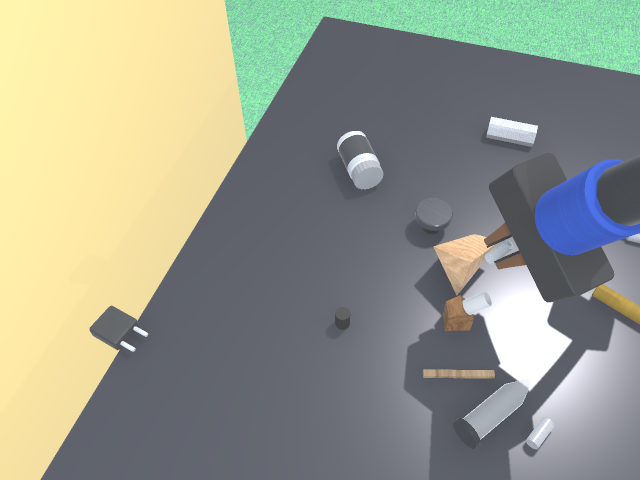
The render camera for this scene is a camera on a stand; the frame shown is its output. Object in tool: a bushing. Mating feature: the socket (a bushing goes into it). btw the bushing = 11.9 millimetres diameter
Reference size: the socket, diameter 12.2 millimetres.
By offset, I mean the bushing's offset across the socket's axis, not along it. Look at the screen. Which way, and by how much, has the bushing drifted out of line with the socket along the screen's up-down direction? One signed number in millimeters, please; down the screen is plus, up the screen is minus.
-34 mm
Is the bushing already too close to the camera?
No
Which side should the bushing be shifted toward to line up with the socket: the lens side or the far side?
the lens side
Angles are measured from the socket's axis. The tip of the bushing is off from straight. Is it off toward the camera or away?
away
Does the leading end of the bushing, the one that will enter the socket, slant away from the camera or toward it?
away
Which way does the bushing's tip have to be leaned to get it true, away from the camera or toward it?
Toward
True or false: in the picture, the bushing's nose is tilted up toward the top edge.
False
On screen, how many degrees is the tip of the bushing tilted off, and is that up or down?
12°, down
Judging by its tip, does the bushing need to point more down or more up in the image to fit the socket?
up
